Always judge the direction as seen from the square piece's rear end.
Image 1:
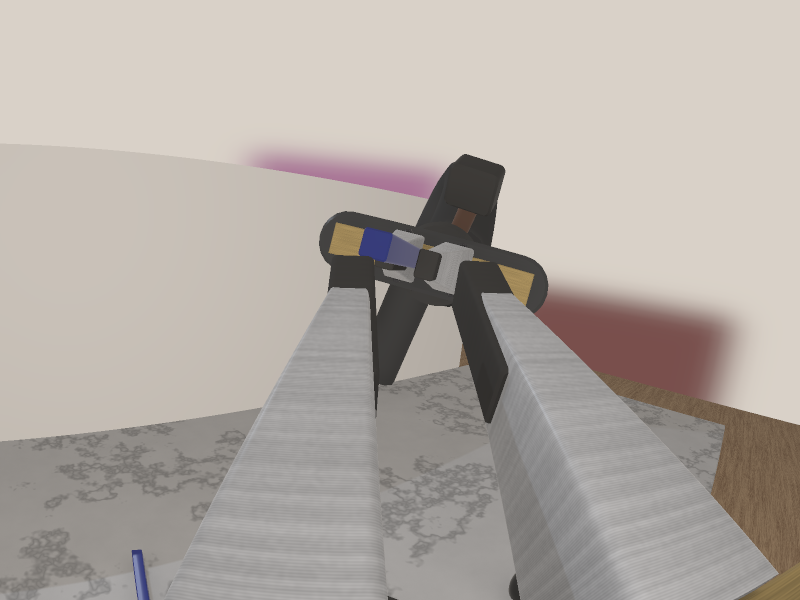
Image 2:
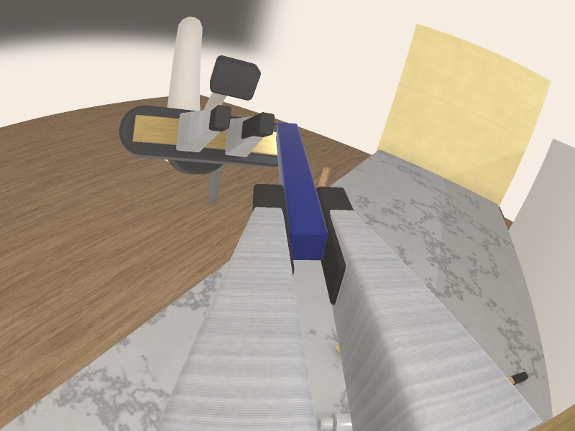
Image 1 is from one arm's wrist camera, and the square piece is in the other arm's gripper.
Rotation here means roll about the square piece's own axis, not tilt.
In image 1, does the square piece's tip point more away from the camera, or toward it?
Toward

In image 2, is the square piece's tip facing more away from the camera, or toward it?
Away
